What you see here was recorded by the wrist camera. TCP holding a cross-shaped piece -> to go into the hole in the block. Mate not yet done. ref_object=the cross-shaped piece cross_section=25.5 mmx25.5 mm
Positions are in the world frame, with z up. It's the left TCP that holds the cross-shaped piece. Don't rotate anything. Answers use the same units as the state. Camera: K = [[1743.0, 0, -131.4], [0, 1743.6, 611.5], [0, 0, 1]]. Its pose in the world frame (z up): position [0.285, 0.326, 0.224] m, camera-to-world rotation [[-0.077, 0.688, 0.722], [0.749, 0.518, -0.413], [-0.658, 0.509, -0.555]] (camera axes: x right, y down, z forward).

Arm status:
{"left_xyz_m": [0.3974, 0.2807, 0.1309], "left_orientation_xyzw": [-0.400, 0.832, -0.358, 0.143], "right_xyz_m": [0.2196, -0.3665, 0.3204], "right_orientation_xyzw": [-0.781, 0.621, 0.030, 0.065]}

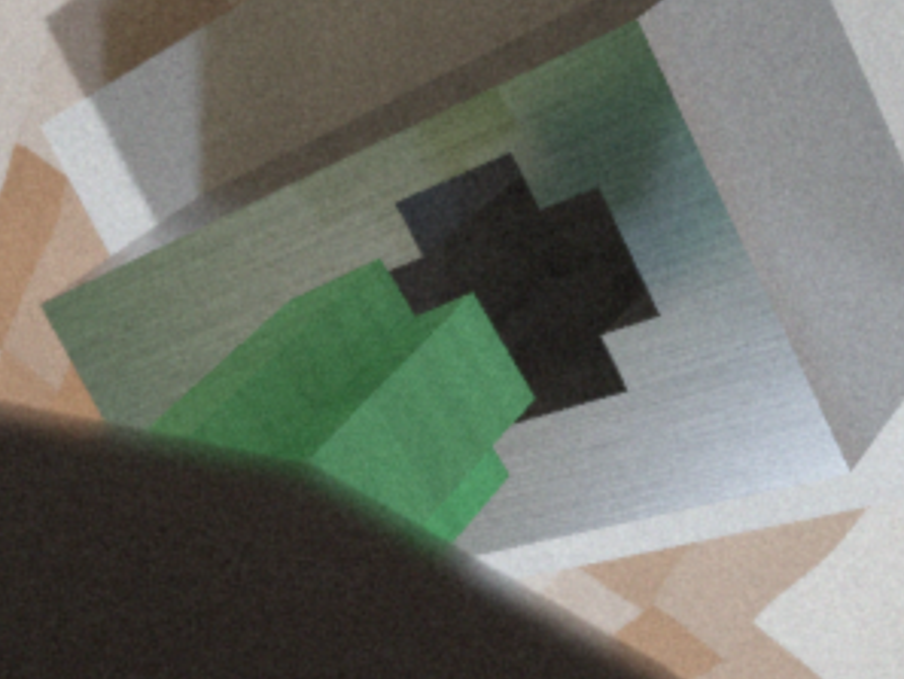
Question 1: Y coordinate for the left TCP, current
0.2807

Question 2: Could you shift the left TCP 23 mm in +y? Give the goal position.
[0.3974, 0.3037, 0.1309]
